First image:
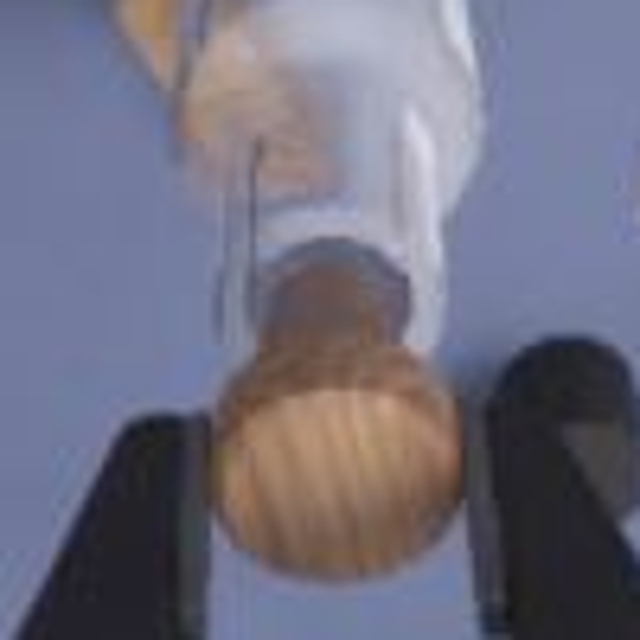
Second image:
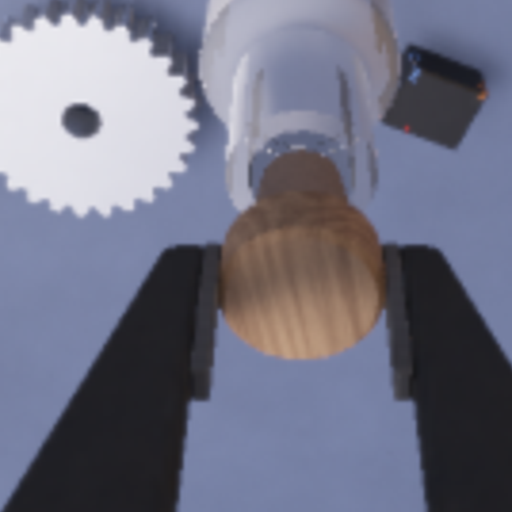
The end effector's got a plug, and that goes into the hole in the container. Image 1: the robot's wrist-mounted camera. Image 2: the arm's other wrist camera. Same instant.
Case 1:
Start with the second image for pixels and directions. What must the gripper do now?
It's lined up and straight, so guide it straight in.
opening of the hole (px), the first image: [329, 307]
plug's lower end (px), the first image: [329, 313]
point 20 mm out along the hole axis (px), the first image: [333, 443]
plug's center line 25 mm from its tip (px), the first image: [336, 492]
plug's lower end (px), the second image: [301, 184]
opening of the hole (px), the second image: [301, 177]
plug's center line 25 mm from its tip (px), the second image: [301, 296]
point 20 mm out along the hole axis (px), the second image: [302, 263]
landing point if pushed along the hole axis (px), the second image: [301, 179]
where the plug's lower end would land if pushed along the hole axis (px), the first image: [329, 304]
